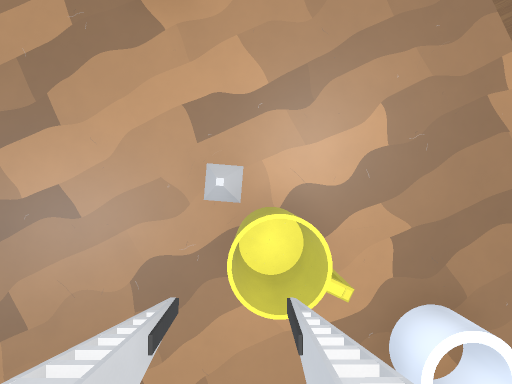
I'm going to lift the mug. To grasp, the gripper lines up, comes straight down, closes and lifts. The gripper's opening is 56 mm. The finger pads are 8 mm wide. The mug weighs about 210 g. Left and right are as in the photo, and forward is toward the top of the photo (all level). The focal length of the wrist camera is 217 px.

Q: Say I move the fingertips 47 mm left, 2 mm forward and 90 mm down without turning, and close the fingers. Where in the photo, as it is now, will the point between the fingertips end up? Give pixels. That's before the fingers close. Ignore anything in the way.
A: (190, 253)

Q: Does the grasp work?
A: No.

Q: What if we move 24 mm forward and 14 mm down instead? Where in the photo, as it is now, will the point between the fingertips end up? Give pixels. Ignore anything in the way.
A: (234, 251)

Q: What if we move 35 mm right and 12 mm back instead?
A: (300, 327)
